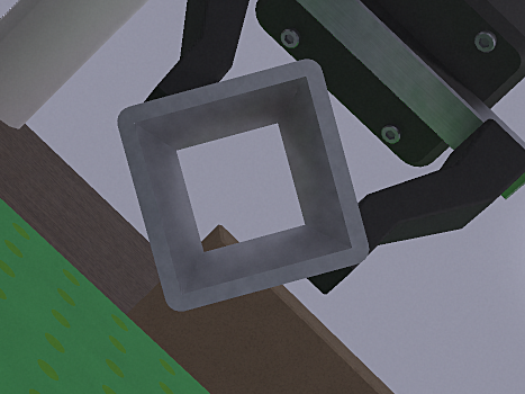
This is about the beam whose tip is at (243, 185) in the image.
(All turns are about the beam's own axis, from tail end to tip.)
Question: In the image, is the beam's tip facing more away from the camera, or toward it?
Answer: Toward

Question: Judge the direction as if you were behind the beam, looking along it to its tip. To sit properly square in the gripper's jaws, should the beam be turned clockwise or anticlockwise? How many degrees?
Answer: 31.7° clockwise
